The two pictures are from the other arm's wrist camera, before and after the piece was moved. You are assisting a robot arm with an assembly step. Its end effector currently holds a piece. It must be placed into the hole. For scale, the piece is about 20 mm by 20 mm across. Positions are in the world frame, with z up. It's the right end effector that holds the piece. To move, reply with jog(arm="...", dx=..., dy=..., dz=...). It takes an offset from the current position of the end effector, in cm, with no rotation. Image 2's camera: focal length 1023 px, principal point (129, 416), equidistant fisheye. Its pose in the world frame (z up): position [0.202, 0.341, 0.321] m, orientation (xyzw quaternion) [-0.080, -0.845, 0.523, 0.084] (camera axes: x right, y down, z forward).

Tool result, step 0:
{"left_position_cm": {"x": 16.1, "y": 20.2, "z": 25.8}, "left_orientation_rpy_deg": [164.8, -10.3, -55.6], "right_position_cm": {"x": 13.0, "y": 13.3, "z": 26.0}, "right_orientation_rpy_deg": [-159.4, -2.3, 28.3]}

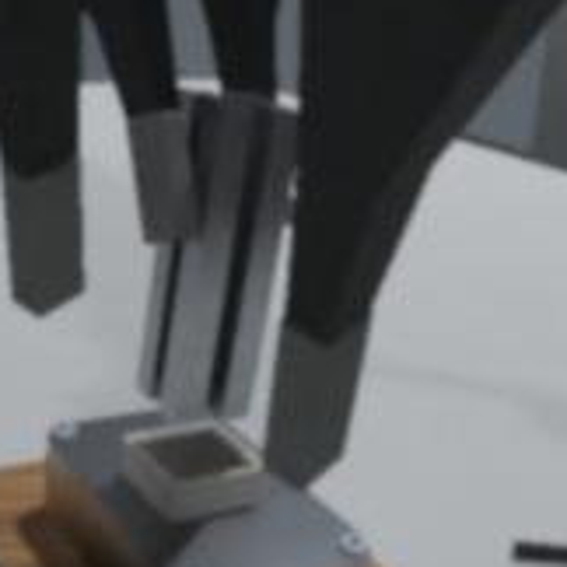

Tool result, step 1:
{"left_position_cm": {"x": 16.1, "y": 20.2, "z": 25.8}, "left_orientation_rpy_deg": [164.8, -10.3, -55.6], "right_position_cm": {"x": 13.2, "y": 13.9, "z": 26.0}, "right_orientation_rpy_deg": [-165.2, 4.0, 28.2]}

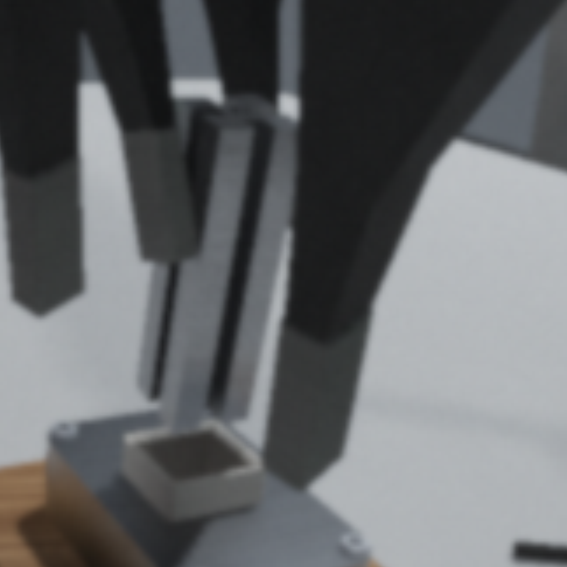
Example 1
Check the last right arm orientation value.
[-165.2, 4.0, 28.2]

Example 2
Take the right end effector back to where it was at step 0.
jog(arm="right", dx=-0.2, dy=-0.6, dz=0.0)
